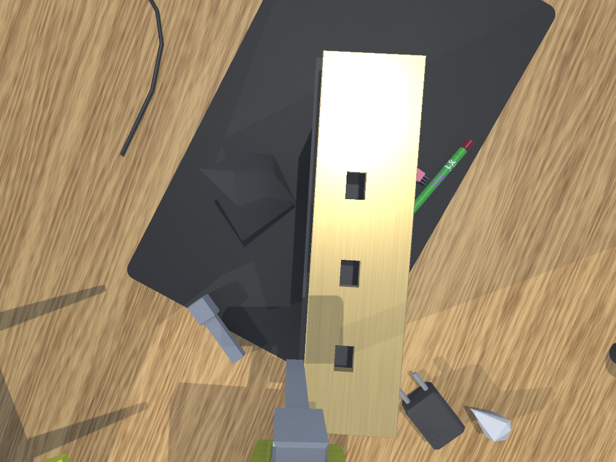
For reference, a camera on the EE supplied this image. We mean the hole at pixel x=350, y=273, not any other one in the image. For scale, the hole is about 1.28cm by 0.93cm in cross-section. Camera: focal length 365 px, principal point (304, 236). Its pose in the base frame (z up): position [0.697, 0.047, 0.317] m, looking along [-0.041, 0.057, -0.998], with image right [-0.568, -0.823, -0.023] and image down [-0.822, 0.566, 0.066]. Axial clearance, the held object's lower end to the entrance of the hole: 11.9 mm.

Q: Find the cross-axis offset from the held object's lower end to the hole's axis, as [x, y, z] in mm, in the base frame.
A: [20.4, -45.5, 0.0]
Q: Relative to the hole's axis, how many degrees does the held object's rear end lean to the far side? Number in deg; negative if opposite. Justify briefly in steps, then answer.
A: If it were straight, the held object would be seen about 24° from end-on
It's seen about 25° from end-on
Its rear end leans 25 - 24 = 1° to the far side, so its leading end points to the near side
Final answer: 1
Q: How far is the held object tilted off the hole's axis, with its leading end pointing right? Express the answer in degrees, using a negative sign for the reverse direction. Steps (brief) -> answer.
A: Leading end at (294, 371)
50 mm back along its center line: (297, 442)
If it were straight, that would be at (286, 441)
The difference has a component of 11.7 px right
At about 3.18 px/mm, that's 11.7 / 3.18 = 3.7 mm
Its rear end leans asin(3.7 / 50) = 4° that way, so its leading end points left
Final answer: -4
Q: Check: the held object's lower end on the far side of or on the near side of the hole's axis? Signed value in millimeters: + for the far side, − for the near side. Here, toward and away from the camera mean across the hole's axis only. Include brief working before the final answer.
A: Leading end at (294, 371), hole at (350, 273)
Gap along the axis ≈ 11.9 mm
Pushed straight in, it lands at (295, 360)
Its miss has a component of 82.6 px to the far side
Scale that way ≈ 2.06 px/mm
Offset = 82.6 / 2.06 = 40.1 mm
Final answer: 40.1
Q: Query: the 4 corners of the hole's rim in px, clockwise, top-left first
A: (341, 259), (360, 260), (358, 287), (339, 286)
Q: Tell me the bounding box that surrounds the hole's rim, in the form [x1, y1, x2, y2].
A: [339, 259, 360, 287]
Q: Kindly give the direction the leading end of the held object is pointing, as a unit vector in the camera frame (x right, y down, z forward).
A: [-0.05, -0.08, 1.00]
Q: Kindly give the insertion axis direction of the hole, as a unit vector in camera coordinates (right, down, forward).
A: [0.02, -0.07, 1.00]
